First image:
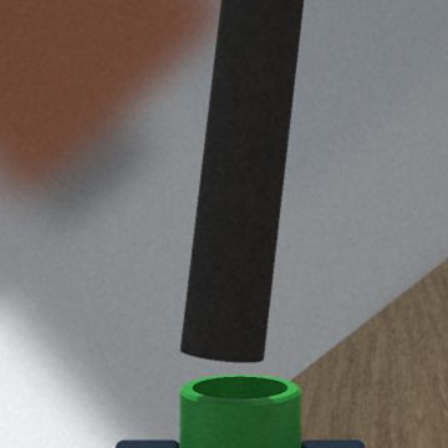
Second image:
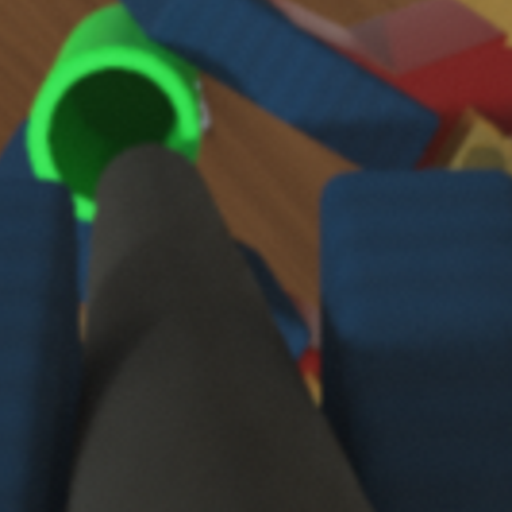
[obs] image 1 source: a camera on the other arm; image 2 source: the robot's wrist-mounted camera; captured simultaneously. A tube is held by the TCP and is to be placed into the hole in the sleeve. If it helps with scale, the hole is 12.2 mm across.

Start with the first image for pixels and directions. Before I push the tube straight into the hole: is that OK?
Not yet. Tilt the tube's tail end 7° left, pivoting on its tip. Shift the tube 2.2 mm right and 5.4 mm away from the camera. Then slide it straight in.
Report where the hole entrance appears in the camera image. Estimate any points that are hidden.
(240, 386)
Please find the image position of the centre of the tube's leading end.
(222, 354)
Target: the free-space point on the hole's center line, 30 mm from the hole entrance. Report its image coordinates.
(240, 151)
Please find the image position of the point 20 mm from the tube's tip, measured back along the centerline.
(241, 185)
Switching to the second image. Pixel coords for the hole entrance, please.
(114, 136)
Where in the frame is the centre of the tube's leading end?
(151, 204)
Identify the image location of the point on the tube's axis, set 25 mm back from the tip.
(159, 244)
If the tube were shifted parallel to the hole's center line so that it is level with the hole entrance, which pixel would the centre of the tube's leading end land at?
(152, 191)
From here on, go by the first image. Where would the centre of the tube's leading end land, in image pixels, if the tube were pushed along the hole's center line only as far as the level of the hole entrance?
(221, 397)
